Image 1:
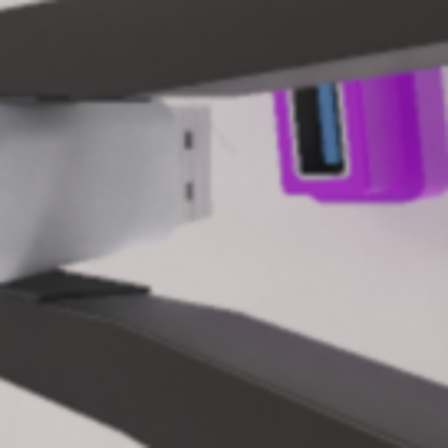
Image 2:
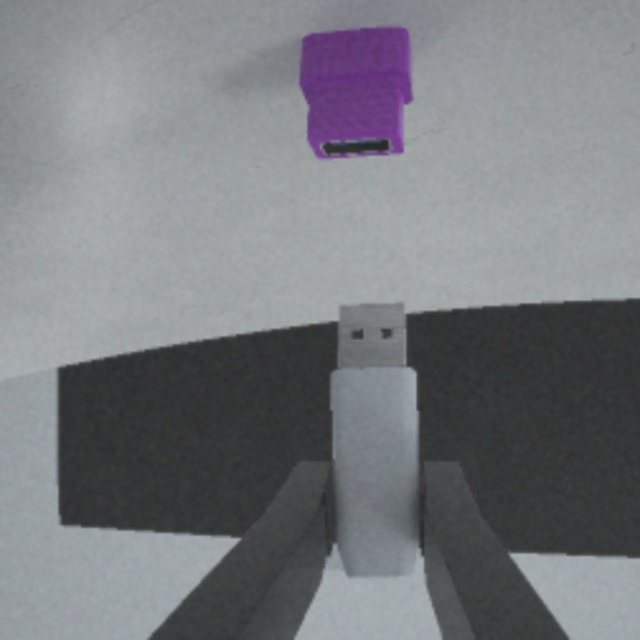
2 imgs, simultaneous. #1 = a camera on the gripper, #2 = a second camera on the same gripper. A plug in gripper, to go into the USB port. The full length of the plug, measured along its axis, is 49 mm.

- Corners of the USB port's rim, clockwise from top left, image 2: (320, 143), (387, 138), (390, 150), (326, 155)
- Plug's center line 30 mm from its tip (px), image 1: (50, 182)
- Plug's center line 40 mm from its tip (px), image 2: (377, 525)
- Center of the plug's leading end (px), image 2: (372, 306)

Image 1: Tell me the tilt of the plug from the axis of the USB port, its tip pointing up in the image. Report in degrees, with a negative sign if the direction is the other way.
+1.1

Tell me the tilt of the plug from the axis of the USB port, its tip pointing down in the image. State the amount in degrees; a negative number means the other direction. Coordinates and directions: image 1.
-1.1
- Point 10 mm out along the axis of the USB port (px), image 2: (355, 192)

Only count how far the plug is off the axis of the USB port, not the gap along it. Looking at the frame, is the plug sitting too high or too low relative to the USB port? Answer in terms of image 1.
Too low

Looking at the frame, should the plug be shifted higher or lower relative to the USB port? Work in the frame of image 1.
Higher
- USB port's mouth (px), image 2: (356, 146)

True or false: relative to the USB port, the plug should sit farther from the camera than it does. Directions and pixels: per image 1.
False

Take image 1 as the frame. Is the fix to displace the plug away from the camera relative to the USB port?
No
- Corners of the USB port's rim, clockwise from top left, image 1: (289, 73), (336, 69), (346, 174), (299, 176)
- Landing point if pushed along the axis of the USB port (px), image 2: (372, 149)
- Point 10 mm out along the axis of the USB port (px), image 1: (285, 125)
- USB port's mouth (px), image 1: (317, 123)
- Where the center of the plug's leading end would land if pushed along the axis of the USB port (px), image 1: (304, 148)
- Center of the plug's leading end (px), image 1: (190, 160)
